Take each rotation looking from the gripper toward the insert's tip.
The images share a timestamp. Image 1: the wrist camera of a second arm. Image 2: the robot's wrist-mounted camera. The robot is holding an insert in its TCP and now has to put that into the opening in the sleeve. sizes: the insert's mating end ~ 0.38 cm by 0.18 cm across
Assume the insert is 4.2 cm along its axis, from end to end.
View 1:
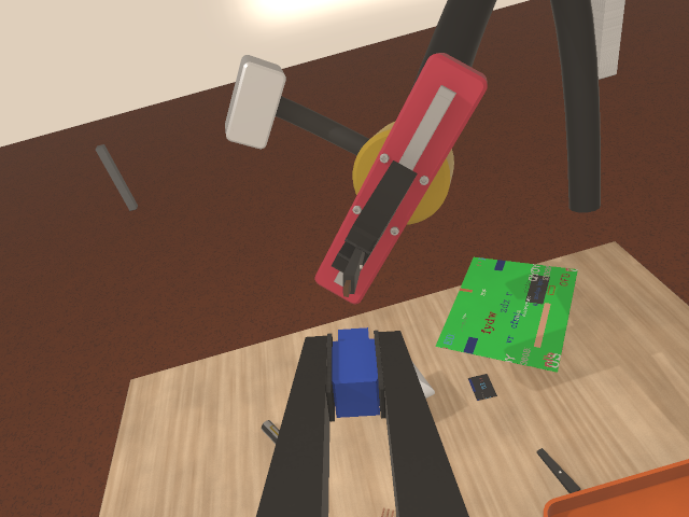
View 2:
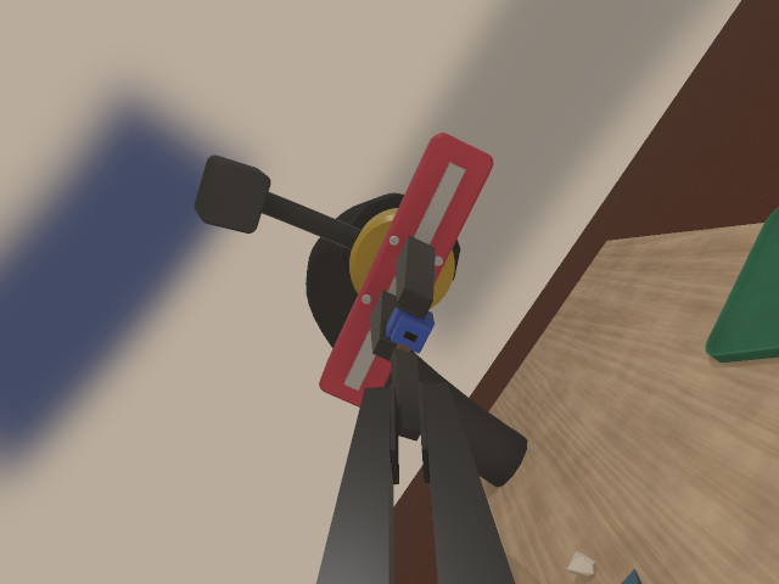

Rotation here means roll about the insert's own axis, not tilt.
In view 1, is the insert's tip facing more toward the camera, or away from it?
toward

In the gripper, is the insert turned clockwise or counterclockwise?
clockwise

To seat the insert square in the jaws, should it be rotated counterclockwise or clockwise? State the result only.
counterclockwise
